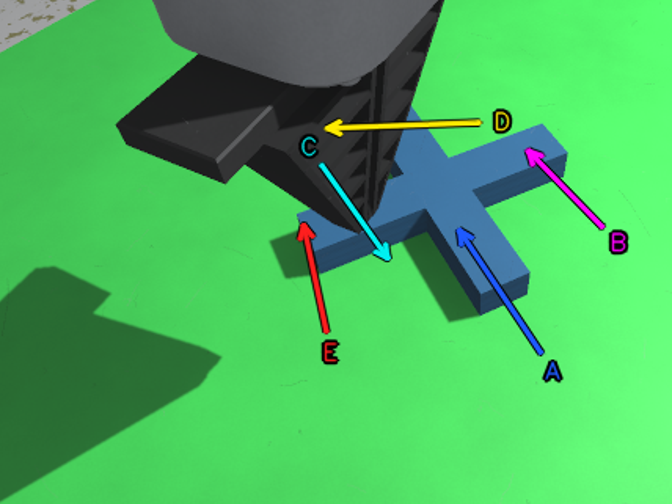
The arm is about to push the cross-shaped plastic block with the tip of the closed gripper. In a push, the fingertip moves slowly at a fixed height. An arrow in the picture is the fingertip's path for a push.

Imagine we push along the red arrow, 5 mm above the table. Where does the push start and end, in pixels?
From (326, 331) to (303, 225)

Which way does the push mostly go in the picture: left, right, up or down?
up

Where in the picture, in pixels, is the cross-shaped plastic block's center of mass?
(437, 194)

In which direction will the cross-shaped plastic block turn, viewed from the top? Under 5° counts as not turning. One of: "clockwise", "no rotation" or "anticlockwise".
clockwise
